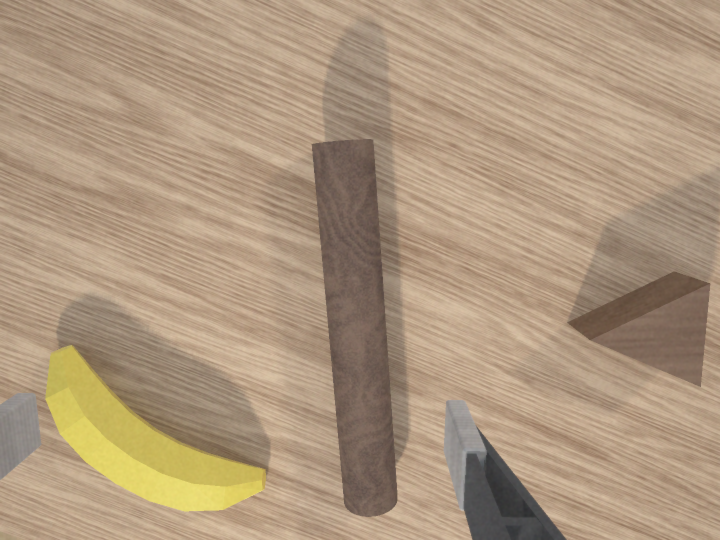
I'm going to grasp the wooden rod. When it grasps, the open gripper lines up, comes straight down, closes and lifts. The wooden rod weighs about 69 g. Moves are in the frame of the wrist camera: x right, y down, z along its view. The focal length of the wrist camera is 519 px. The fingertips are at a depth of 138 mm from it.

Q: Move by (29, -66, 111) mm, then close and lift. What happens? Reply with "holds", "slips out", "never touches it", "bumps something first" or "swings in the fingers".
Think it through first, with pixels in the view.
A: Open fingertips: (242, 215) and (466, 218)
Their height above the table: 9 mm
Way in: clear.
The fingers overlap it by 19 mm from their tips.
Width at the pads: 28 mm
Once gripped, the pads press on it head-on.
Weight: about 69 g
Center of mass: (357, 332), 57 mm horizontally from the middle of where it's gripped
The pads can hold that.
Answer: holds
